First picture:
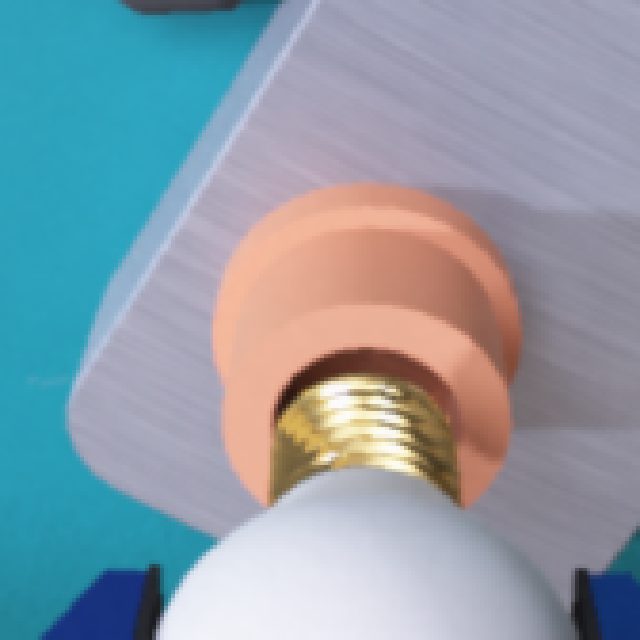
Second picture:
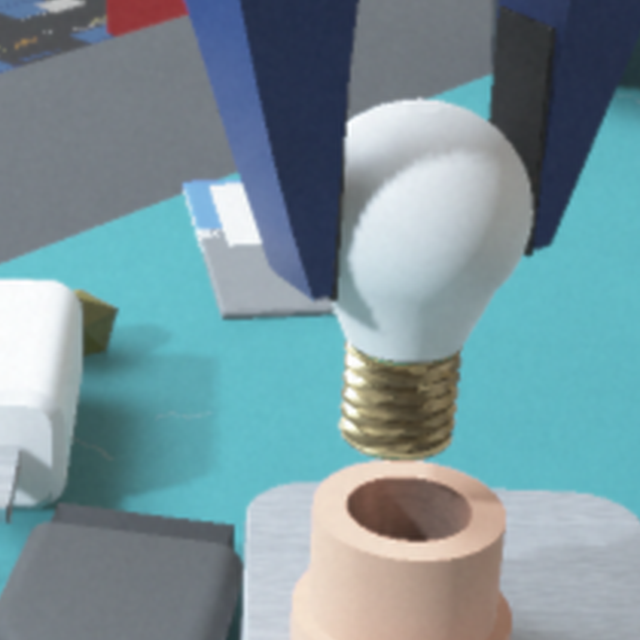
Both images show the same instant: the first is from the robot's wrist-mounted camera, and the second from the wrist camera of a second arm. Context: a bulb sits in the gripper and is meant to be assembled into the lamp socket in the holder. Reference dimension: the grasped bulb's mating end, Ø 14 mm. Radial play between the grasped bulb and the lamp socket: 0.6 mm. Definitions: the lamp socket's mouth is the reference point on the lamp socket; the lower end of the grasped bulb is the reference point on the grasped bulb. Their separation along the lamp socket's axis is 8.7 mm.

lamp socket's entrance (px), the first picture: (366, 427)
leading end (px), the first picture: (364, 446)
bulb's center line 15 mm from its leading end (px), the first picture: (365, 556)
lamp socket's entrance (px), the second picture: (408, 508)
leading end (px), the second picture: (396, 435)
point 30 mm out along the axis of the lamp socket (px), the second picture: (425, 291)
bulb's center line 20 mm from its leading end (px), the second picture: (408, 289)
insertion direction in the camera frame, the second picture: [0.06, 0.88, 0.47]
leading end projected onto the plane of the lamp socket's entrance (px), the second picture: (391, 495)
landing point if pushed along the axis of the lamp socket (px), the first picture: (364, 391)

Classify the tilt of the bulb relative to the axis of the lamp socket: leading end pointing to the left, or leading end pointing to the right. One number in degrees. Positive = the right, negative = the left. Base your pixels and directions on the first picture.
-1

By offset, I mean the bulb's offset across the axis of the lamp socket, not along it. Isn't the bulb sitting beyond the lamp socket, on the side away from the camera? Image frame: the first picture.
No

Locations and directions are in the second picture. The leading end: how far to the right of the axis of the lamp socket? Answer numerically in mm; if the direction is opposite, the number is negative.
-2.2
